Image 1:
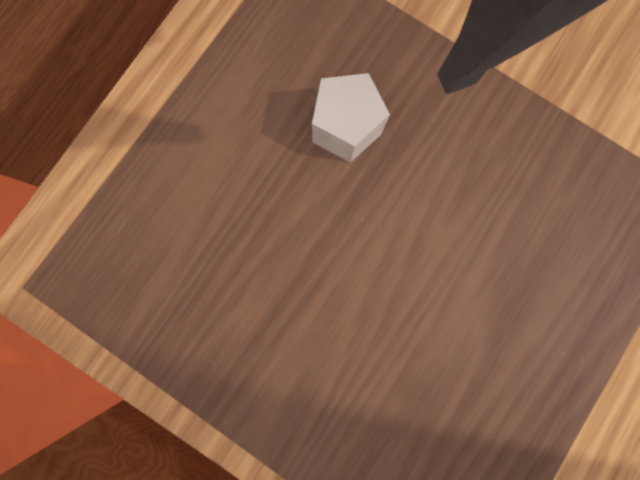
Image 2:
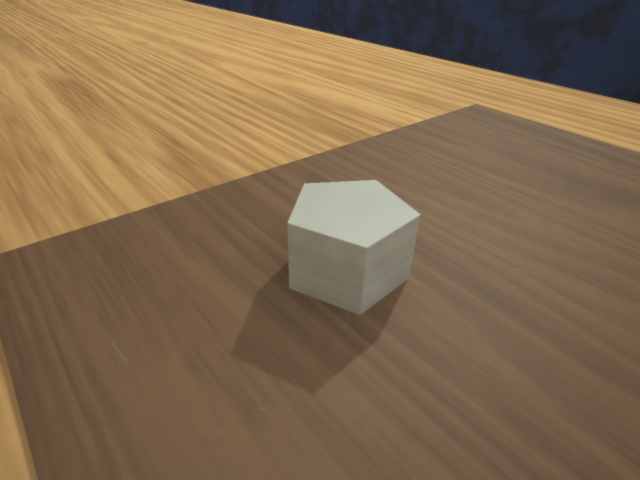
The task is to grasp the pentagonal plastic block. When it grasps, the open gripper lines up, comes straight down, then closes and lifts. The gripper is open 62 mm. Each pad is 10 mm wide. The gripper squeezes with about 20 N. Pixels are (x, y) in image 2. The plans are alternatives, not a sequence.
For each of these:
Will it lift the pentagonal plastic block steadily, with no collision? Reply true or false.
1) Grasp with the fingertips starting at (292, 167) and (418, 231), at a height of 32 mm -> false
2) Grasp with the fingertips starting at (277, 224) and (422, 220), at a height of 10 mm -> true
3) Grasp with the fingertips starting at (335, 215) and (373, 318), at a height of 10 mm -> true
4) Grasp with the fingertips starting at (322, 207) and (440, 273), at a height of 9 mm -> true
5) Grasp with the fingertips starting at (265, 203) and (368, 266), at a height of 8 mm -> false
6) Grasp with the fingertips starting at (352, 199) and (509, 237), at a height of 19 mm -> false
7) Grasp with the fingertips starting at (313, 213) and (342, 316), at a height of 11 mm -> true
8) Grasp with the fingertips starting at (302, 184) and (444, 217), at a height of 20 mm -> false
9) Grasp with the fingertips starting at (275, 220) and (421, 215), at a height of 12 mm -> true
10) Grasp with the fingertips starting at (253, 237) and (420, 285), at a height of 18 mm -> true
